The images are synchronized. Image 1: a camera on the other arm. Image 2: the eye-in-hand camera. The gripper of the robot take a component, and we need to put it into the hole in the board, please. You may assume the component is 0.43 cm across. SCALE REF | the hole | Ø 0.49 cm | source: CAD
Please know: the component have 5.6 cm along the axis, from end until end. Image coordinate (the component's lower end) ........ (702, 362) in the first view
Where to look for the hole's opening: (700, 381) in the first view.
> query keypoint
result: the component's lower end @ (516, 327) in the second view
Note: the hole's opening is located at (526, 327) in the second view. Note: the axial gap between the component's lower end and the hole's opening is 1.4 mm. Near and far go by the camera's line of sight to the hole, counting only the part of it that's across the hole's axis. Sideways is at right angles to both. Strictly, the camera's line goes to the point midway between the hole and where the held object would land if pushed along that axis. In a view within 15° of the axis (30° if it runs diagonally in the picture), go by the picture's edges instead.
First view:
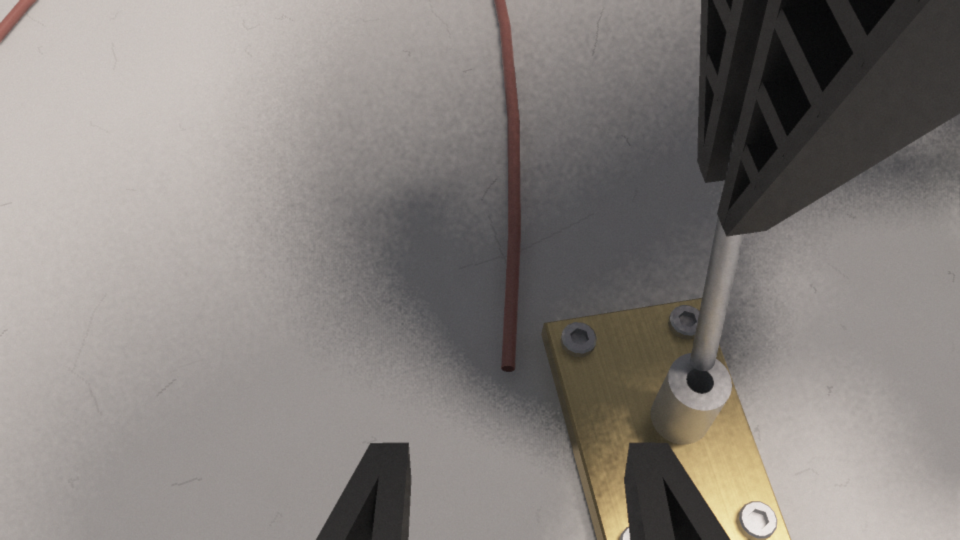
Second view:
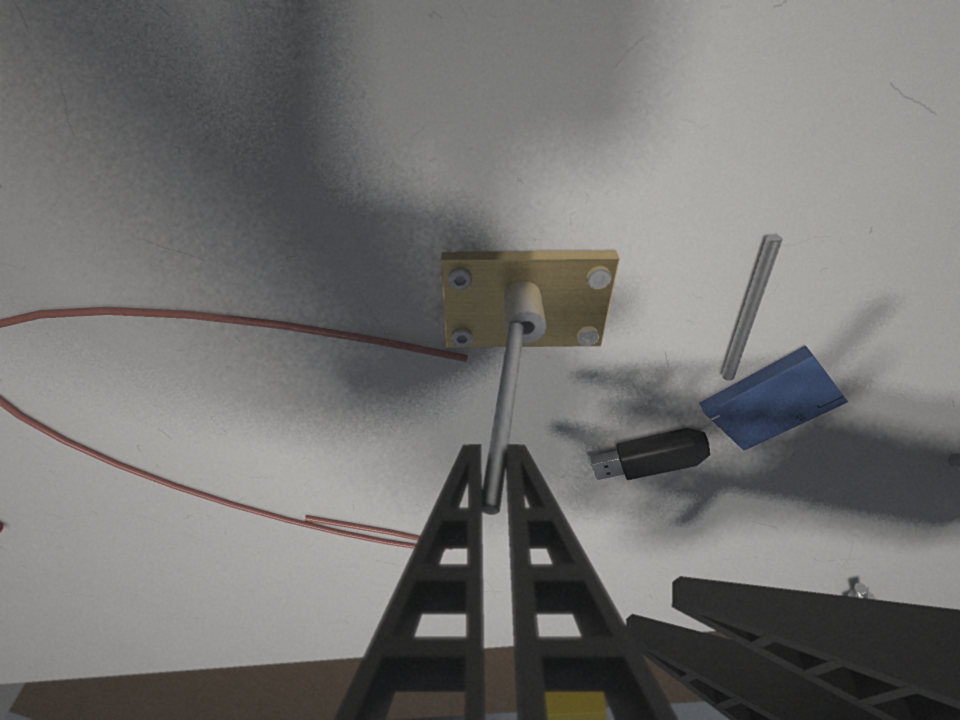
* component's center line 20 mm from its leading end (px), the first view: (717, 291)
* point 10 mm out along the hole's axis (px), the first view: (714, 355)
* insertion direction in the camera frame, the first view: [-0.06, 0.52, 0.85]
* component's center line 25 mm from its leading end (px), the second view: (506, 395)
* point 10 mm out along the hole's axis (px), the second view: (529, 350)
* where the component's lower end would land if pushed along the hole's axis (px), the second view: (516, 324)
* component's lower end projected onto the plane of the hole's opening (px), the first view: (700, 365)
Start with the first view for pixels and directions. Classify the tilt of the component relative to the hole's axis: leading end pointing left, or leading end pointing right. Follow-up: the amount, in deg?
9° right
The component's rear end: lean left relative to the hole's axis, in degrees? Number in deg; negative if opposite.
9
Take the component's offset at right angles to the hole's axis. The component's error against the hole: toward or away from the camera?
Away
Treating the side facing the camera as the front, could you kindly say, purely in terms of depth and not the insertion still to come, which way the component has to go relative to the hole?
Toward the front
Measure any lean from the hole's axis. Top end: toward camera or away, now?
away
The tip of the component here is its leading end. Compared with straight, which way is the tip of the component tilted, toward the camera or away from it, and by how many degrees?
Toward the camera, 4°
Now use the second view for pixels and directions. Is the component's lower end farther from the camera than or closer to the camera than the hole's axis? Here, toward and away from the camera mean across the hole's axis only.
closer
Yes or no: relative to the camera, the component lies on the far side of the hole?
No
